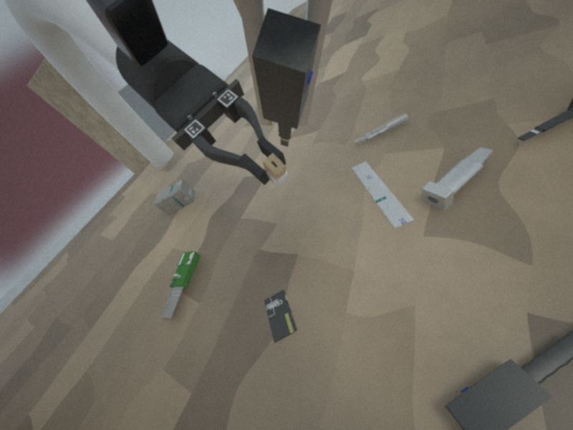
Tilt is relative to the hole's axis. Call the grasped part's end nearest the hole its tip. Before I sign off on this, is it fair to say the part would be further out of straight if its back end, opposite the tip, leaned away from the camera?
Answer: No
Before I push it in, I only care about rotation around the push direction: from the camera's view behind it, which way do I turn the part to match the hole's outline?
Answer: Clockwise
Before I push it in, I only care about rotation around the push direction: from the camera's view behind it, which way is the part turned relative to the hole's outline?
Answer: Counterclockwise
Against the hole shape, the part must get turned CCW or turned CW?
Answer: CW
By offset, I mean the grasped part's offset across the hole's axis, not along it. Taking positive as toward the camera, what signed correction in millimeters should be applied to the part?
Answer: +7 mm
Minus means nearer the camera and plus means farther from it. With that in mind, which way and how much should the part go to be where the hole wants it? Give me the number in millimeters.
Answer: -7 mm
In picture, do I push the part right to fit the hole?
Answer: No
